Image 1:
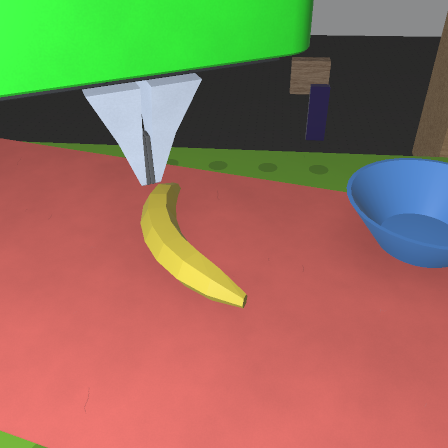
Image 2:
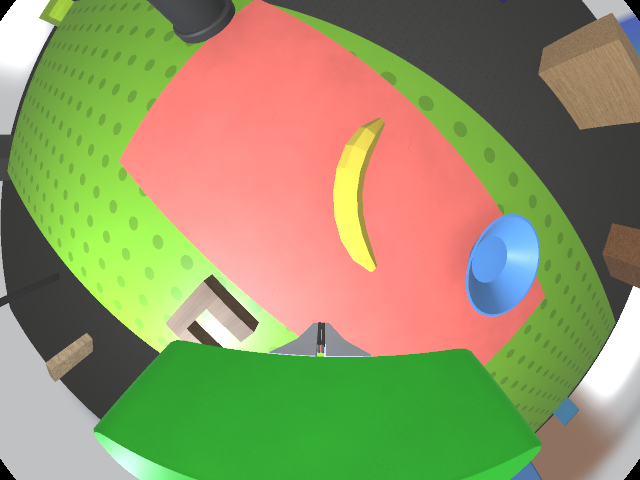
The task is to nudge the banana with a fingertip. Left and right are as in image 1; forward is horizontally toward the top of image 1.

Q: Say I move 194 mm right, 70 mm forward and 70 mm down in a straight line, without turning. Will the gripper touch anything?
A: No
